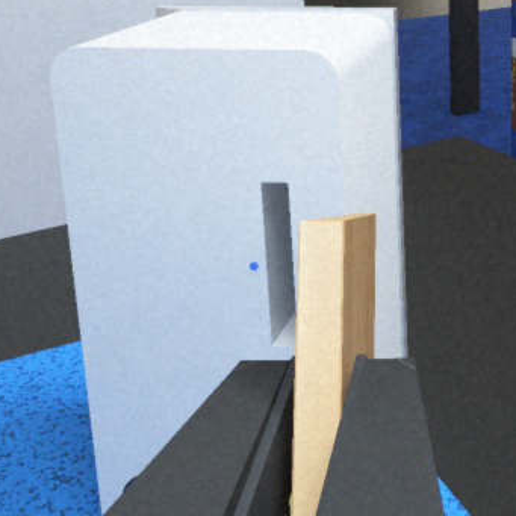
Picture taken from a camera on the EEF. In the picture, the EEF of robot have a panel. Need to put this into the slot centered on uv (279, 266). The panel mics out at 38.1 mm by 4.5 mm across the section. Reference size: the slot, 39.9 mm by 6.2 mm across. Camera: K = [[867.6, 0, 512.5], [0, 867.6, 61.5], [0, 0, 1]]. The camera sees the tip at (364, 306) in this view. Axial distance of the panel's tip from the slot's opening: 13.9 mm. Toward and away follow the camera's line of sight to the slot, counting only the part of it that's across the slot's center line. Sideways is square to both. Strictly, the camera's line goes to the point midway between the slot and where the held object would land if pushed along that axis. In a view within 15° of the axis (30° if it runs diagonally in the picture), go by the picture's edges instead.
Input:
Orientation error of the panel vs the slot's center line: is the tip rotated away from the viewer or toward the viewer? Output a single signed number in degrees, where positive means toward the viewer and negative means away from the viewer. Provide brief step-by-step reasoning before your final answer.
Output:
Tip at (364, 306)
50 mm back along its center line: (348, 344)
If it were straight, that would be at (281, 466)
The difference has a component of 120.0 px toward the viewer
At about 5.78 px/mm, that's 120.0 / 5.78 = 20.8 mm
Its rear end leans asin(20.8 / 50) = 25° that way, so its tip points away from the viewer
Answer: -25
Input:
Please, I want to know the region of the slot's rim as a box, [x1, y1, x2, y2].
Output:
[260, 182, 298, 347]
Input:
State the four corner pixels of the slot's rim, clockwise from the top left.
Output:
(260, 182), (288, 182), (298, 347), (271, 346)
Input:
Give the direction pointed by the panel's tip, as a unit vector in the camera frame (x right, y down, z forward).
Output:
[-0.12, 0.16, 0.98]
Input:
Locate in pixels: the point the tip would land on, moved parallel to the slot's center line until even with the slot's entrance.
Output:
(379, 276)
